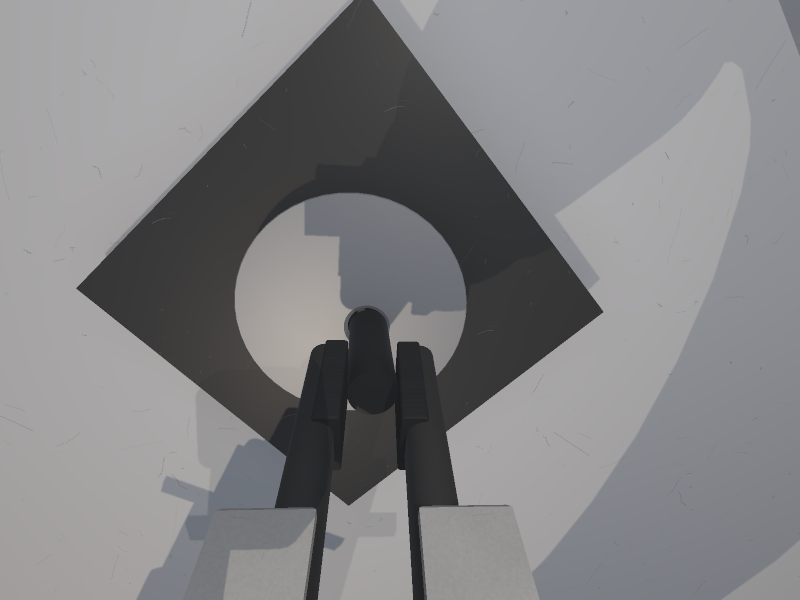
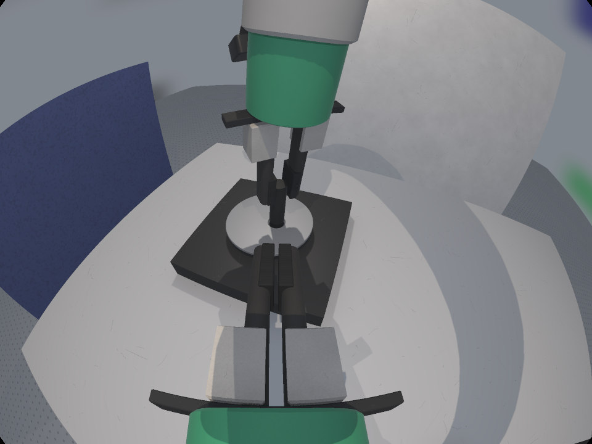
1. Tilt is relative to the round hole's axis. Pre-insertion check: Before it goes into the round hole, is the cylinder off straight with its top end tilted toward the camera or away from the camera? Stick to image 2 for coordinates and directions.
Its top end is tilted 2° toward the camera.

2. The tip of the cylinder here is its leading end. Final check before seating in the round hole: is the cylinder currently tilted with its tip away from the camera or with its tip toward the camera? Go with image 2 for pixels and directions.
It is tilted with its tip 2° away from the camera.

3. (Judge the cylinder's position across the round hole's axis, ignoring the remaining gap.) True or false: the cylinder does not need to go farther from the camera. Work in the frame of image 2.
True

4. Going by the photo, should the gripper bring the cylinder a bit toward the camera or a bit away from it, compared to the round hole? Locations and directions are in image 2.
A bit toward the camera, 1.5 mm.

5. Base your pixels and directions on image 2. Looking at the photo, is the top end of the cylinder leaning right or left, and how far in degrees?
Right, 4°

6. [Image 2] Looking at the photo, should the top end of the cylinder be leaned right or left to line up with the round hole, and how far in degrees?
Left, 4°

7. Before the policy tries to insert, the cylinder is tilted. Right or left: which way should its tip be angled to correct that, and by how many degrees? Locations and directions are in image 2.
Right, 4 degrees
